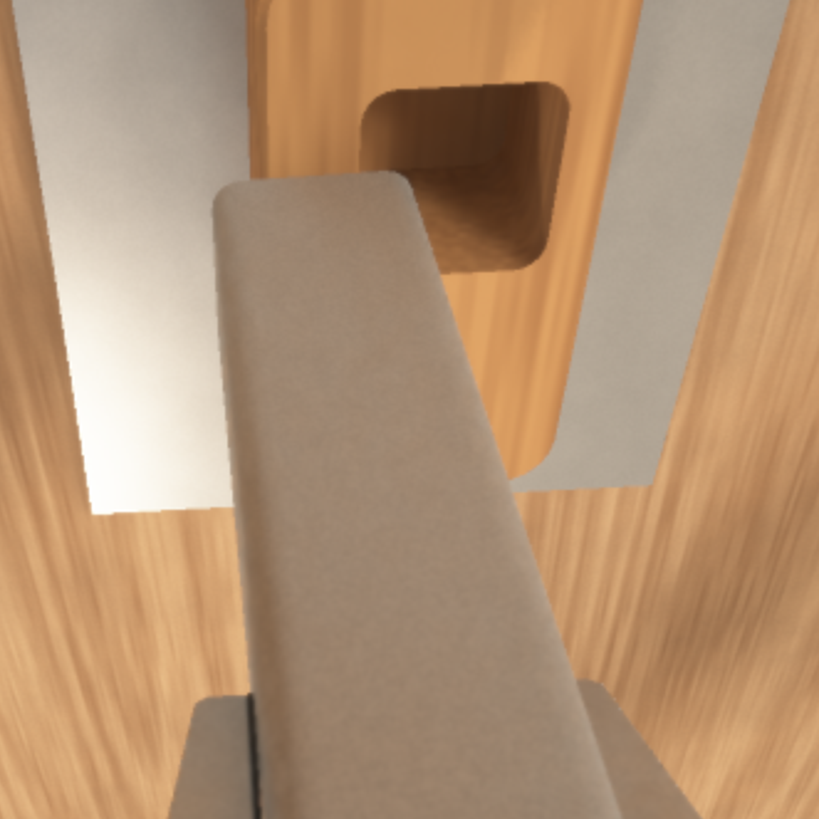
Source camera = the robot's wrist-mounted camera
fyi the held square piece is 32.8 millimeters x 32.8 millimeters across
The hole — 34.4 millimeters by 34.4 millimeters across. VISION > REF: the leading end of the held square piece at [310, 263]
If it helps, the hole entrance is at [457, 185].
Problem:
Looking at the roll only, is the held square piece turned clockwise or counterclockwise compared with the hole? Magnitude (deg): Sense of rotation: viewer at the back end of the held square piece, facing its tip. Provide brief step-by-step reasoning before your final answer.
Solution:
Across its tip, its midline runs from [221, 269] to [399, 257]
Matched to the hole, that would run from [221, 269] to [399, 257]
So it's rolled about 0°
So: 0 deg
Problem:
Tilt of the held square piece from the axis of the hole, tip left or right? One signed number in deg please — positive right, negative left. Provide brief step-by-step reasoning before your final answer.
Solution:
Tip at [310, 263]
50 mm back along its center line: [346, 446]
If it were straight, that would be at [338, 449]
The difference has a component of 8.5 px right
At about 7.06 px/mm, that's 8.5 / 7.06 = 1.2 mm
Its back end leans asin(1.2 / 50) = 1° that way, so its tip points left
So: -1
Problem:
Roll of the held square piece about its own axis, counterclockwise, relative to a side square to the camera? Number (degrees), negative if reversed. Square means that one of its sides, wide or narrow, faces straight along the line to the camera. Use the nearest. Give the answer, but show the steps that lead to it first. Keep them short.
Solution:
Across its tip, its midline runs from [221, 269] to [399, 257]
Square to the camera, that would run from [223, 283] to [398, 242]
So it's rolled about 11° clockwise
So: -11
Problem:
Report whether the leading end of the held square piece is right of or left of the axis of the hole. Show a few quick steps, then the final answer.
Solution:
Tip at [310, 263], hole at [457, 185]
Gap along the axis ≈ 9.9 mm
Pushed straight in, it lands at [305, 233]
Its miss has a component of 159.2 px left
Scale that way ≈ 5.88 px/mm
Offset = 159.2 / 5.88 = 27.1 mm
So: Left
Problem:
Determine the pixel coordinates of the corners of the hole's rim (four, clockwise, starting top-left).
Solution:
[361, 91], [575, 79], [543, 268], [353, 279]
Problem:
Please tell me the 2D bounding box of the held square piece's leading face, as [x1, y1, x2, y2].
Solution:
[217, 173, 405, 344]
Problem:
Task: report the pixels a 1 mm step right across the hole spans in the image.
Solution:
6.0
